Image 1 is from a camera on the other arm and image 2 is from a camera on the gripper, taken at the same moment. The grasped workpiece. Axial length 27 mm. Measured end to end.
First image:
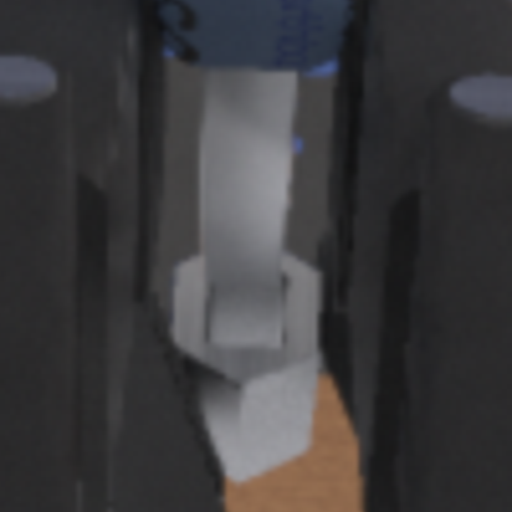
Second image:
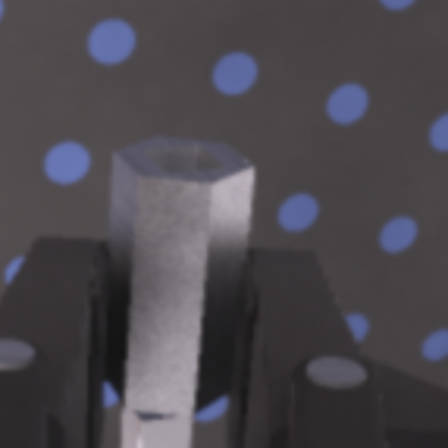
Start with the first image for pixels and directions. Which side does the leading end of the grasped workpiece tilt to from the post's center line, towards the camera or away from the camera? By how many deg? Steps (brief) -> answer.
Leading end at (246, 307)
20 mm back along its center line: (243, 387)
If it were straight, that would be at (242, 378)
The difference has a component of 9.1 px towards the camera
At about 10.28 px/mm, that's 9.1 / 10.28 = 0.9 mm
Its rear end leans asin(0.9 / 20) = 3° that way, so its leading end points away from the camera
Answer: Away, 3°
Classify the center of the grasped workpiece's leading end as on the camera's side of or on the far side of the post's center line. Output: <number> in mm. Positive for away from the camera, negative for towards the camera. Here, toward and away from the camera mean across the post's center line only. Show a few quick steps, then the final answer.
The first image: leading end at (246, 307), post at (242, 249)
The second image: leading end at (166, 386), post at (157, 405)
Let g be the gap along the axis, d the offset away from the first image's camera, and s the offset to the right in the first image
s ≈ 0.6 mm
In the first image it looks 4.8 mm out along the axis: 0.36 g - 0.93 d = 4.8
In the second image it looks 2.2 mm out along the axis: 0.88 g + 0.44 d - 0.19 s = 2.2
Solving: g = 4.4 mm, d = -3.5 mm
Answer: -3.5
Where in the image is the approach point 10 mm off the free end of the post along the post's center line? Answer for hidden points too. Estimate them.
(240, 290)
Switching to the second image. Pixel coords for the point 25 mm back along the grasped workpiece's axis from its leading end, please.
(182, 174)
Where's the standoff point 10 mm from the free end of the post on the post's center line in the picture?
(162, 326)
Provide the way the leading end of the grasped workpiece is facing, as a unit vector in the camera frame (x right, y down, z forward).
[-0.06, 0.92, 0.39]
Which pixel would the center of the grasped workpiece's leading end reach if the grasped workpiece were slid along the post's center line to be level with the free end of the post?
(164, 420)
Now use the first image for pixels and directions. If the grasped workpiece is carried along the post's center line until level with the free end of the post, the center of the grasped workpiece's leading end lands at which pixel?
(247, 290)
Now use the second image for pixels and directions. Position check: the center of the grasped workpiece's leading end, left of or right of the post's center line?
Right
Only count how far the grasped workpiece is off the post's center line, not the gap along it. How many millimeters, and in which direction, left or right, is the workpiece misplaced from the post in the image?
0.9 mm, right
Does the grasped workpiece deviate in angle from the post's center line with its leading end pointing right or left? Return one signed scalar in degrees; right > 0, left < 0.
-1
